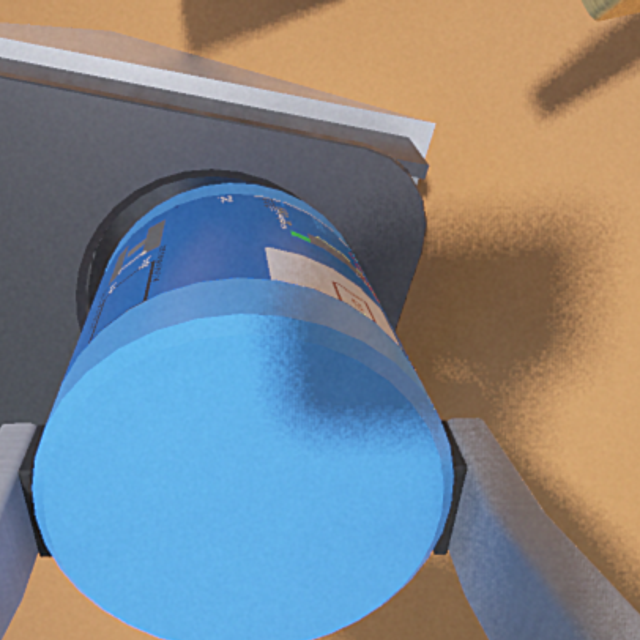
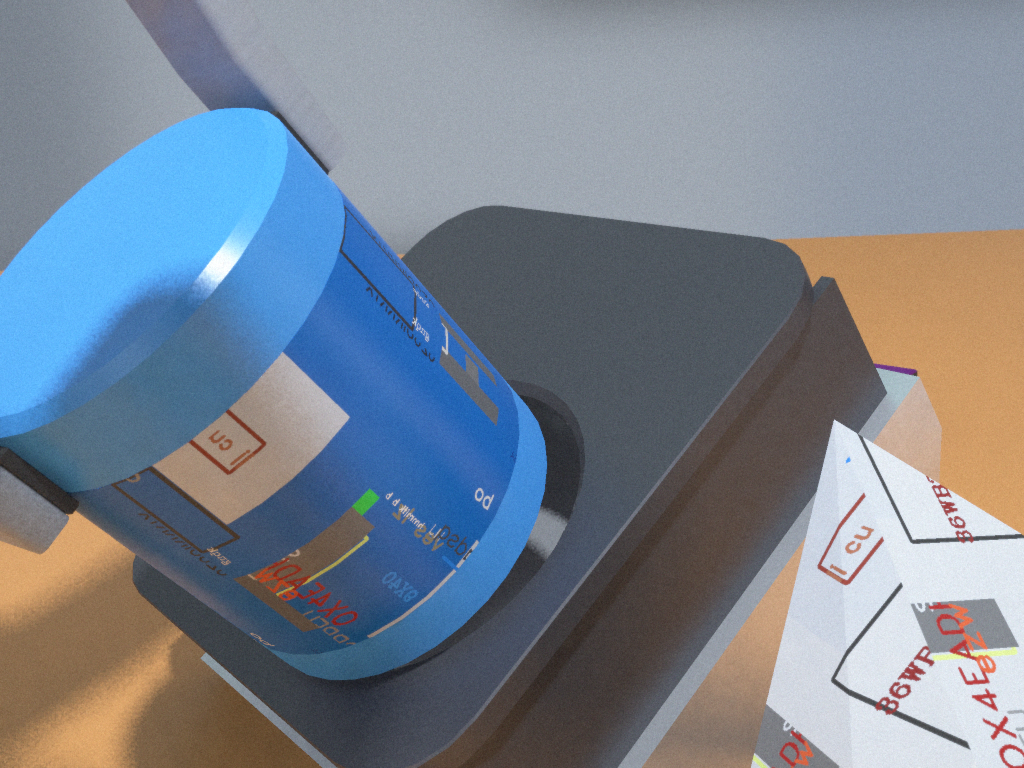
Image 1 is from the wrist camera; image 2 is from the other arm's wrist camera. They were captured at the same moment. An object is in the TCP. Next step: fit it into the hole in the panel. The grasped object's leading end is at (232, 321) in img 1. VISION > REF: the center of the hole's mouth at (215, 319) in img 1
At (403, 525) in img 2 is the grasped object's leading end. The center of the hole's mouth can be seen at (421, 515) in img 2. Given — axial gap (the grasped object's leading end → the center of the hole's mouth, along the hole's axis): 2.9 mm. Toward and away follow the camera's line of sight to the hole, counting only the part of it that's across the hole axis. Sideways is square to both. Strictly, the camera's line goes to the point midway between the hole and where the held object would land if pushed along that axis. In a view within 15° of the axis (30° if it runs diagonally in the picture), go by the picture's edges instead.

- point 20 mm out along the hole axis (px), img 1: (207, 354)
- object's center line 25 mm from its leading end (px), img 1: (235, 366)
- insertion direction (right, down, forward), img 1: [0.08, -0.59, 0.81]
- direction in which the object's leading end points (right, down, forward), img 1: [-0.01, -0.58, 0.82]
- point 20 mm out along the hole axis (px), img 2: (364, 449)
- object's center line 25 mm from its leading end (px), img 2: (323, 451)
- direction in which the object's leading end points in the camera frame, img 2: [0.52, 0.60, 0.61]
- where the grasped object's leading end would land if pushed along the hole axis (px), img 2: (411, 534)
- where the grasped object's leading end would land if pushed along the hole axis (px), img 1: (233, 316)

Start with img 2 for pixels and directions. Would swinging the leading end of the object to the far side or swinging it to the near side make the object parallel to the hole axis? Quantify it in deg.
2.8 deg to the near side

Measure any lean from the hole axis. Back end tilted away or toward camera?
toward

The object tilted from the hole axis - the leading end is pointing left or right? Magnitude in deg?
4.4 deg right

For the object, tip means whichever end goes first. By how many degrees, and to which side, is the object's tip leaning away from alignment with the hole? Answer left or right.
4.4 degrees, right

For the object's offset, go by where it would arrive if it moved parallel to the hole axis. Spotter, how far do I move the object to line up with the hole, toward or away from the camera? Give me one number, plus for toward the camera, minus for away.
-2.6 mm

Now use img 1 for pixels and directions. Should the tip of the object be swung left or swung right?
It should be swung right.

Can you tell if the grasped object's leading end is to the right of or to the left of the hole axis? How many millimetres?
4.4 mm right

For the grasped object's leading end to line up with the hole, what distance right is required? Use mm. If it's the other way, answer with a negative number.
-4.4
